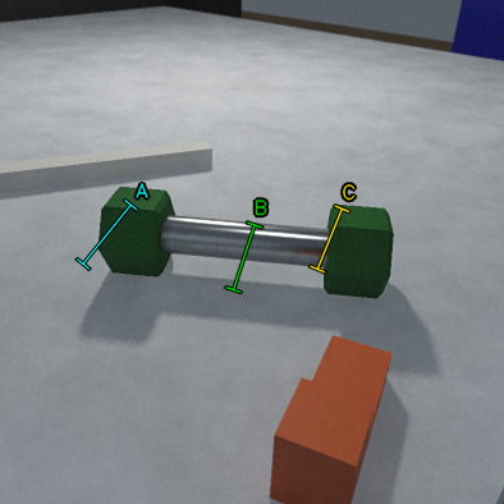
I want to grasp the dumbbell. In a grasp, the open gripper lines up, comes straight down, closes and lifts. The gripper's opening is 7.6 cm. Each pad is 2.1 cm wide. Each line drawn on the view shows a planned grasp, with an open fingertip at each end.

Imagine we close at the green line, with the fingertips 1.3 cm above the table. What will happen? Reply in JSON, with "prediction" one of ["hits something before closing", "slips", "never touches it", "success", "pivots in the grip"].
{"prediction": "success"}
